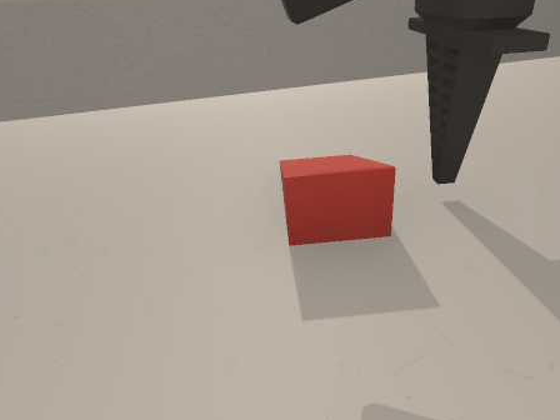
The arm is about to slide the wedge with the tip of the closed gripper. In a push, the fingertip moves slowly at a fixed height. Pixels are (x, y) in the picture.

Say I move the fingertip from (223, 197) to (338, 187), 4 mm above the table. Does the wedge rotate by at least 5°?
Yes
